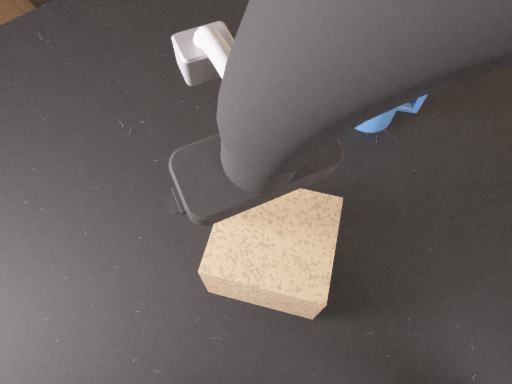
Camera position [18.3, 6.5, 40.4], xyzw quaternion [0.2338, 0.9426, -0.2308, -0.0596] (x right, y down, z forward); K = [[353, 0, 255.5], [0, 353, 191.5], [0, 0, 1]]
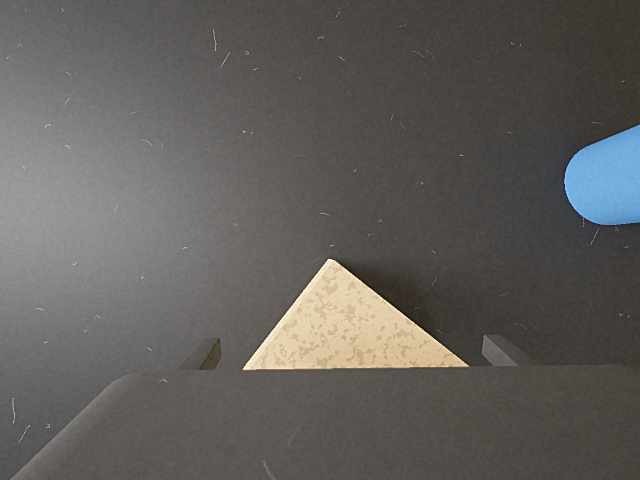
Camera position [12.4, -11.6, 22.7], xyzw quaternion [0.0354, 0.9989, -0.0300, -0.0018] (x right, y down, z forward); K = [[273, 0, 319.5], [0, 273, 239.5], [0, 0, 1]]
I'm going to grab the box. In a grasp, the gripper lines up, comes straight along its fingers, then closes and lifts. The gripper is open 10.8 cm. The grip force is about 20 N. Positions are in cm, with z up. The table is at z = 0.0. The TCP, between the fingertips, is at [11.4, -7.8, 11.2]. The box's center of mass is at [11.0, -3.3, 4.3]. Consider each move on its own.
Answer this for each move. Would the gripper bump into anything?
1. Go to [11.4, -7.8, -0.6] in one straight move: Yes.
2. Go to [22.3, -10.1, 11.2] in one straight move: No.
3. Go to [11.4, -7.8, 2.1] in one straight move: Yes.
